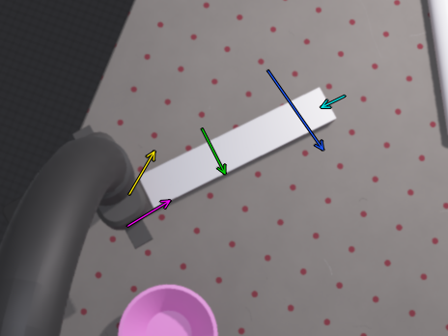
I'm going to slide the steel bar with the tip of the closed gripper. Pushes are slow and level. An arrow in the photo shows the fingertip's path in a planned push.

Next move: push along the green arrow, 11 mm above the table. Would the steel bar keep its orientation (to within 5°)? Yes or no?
No
